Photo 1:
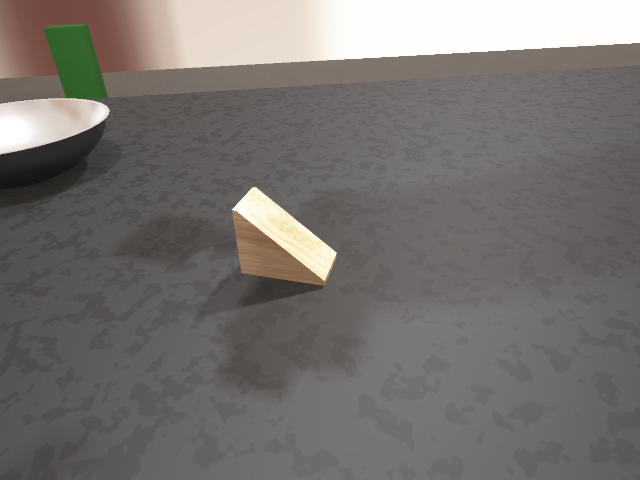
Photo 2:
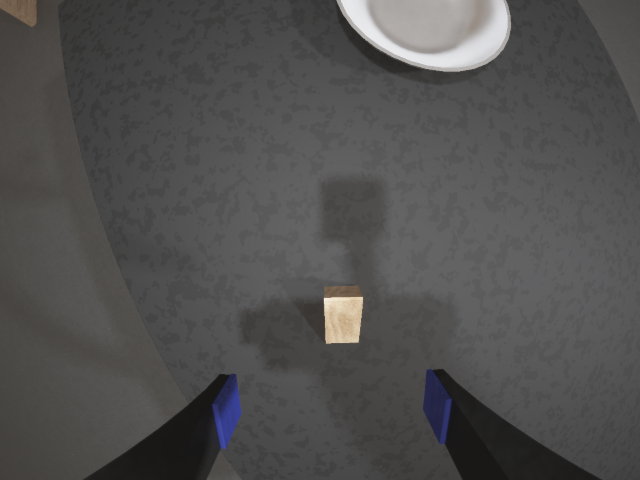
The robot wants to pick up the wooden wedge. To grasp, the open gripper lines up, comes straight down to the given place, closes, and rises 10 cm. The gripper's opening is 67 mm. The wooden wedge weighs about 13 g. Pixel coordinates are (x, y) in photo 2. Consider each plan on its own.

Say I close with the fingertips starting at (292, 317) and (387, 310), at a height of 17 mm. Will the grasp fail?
No.

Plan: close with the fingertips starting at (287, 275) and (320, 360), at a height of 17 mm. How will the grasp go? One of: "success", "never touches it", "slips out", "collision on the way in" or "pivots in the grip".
never touches it

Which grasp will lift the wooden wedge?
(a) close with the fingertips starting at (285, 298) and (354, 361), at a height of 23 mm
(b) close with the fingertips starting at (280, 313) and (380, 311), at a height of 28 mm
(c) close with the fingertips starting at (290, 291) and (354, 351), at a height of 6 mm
(b)
